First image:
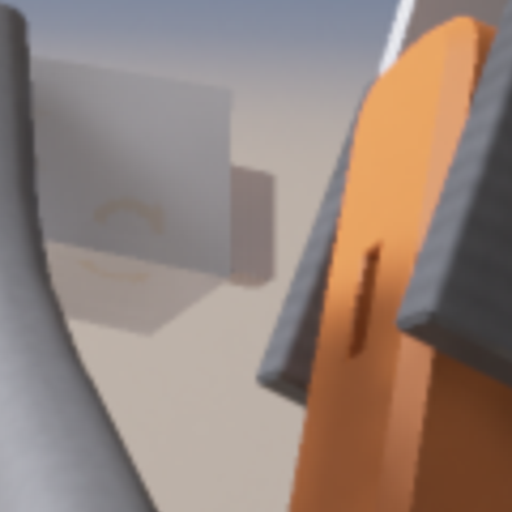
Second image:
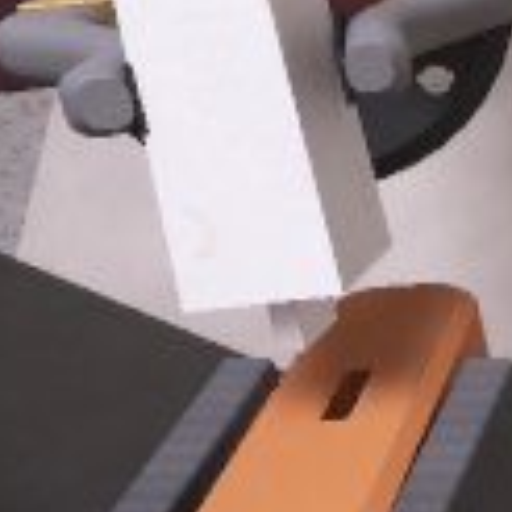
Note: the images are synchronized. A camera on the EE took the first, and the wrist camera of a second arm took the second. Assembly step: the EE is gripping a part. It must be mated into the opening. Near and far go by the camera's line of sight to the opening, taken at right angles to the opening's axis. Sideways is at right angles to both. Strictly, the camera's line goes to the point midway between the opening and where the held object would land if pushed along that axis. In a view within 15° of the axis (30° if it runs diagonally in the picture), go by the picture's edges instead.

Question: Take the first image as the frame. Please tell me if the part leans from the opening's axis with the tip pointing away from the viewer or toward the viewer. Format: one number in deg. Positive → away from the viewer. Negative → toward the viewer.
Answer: 7
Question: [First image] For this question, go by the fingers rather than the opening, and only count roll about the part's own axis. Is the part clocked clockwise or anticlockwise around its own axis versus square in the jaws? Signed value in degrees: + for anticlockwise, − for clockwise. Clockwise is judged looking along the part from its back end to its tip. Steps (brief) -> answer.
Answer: Across its tip, its midline runs from [268, 282] to [268, 181]
Square in the fingers, that would run from [276, 274] to [260, 190]
So it's rolled about 18° clockwise
=> -18
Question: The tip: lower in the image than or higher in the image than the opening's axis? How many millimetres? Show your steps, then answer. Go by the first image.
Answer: Tip at [268, 231], opening at [363, 300]
Gap along the axis ≈ 8.5 mm
Pushed straight in, it lands at [372, 270]
Its miss has a component of 31.8 px toward the top of the picture
Scale that way ≈ 13.52 px/mm
Offset = 31.8 / 13.52 = 2.4 mm
=> Higher, 2.4 mm
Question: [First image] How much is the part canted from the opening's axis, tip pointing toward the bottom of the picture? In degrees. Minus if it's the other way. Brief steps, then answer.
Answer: Tip at [268, 231]
10 mm back along its center line: [141, 206]
If it were straight, that would be at [142, 185]
The difference has a component of 20.6 px toward the bottom of the picture
At about 13.77 px/mm, that's 20.6 / 13.77 = 1.5 mm
Its back end leans asin(1.5 / 10) = 9° that way, so its tip points toward the top of the picture
=> -9
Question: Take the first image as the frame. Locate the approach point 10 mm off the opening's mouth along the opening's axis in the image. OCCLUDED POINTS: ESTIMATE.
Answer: [239, 254]
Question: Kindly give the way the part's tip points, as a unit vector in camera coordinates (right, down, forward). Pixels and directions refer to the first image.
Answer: [0.96, 0.19, 0.21]
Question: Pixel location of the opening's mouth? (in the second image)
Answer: [346, 392]
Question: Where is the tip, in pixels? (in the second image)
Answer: [309, 336]
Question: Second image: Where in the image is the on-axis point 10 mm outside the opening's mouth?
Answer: [322, 310]
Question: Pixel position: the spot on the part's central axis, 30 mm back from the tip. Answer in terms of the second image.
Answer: [234, 32]
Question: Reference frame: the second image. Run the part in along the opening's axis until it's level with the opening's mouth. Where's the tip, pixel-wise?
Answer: [331, 406]
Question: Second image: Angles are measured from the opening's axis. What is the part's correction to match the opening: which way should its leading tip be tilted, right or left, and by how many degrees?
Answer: Right, 3 degrees
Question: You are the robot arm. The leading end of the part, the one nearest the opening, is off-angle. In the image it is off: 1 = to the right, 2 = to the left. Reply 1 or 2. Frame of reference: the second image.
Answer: 2
